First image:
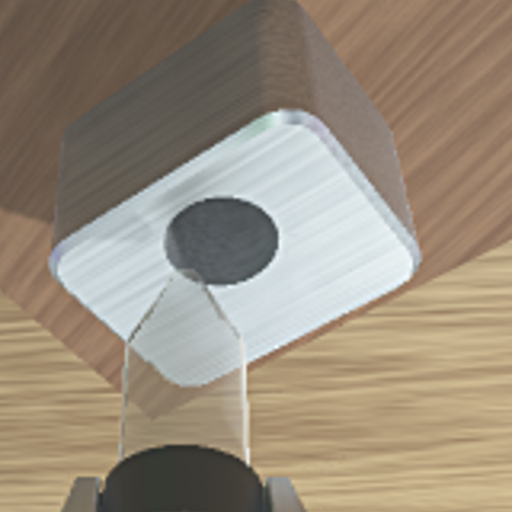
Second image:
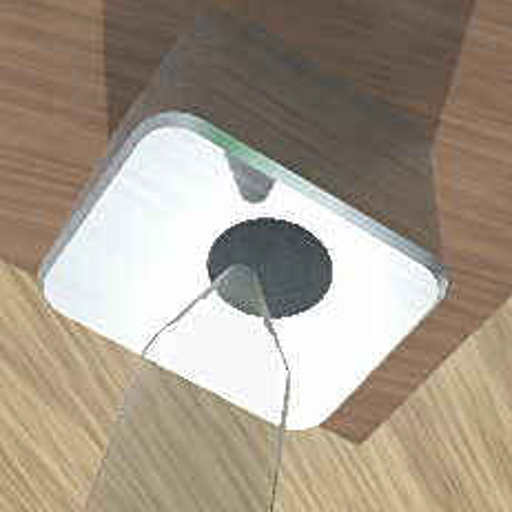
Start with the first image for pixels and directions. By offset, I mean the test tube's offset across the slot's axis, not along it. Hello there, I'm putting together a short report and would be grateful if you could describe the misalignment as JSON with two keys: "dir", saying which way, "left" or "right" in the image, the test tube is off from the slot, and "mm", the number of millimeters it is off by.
{"dir": "left", "mm": 6.5}

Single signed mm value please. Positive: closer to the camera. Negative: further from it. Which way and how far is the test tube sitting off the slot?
-1.0

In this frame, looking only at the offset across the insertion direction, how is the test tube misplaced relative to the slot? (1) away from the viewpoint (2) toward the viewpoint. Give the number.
1
